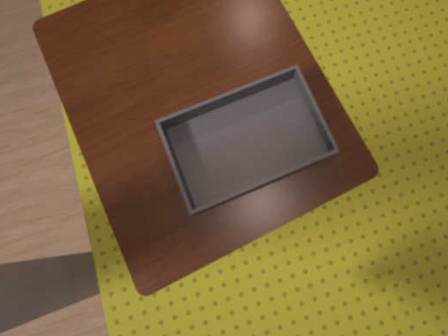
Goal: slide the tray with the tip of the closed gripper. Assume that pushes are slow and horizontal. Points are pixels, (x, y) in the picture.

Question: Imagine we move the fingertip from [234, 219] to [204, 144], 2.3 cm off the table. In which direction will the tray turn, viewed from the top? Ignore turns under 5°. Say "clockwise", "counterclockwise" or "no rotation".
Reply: clockwise
